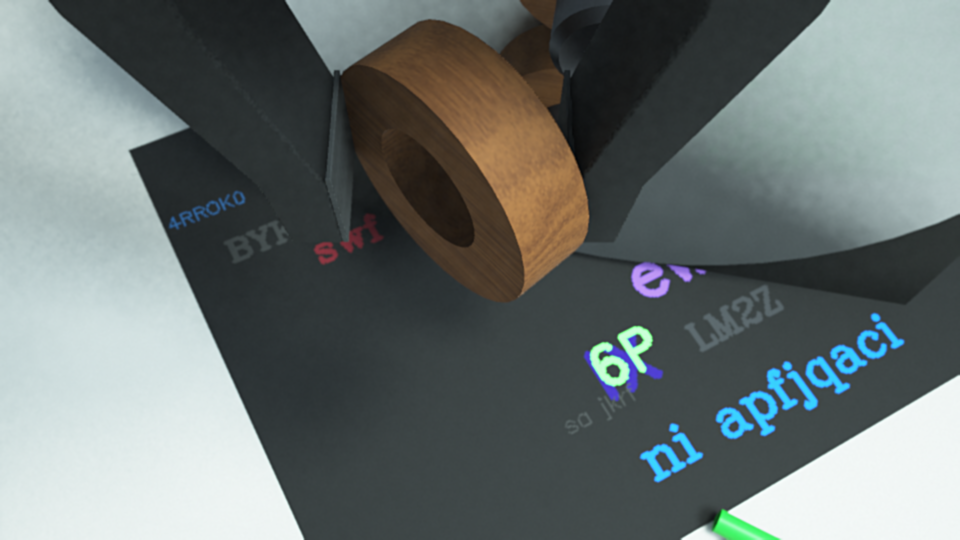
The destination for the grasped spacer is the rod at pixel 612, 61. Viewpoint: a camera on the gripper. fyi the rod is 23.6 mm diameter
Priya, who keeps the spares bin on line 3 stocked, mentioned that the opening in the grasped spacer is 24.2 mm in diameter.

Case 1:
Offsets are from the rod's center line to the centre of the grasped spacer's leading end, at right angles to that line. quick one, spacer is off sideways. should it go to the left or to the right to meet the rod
to the right
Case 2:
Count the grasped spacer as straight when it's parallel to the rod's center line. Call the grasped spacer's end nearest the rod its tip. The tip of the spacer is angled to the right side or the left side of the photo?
It is angled to the right side.
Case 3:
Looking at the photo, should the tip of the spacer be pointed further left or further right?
It should be pointed further left.
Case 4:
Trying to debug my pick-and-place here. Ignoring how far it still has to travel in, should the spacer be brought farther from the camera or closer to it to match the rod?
Closer
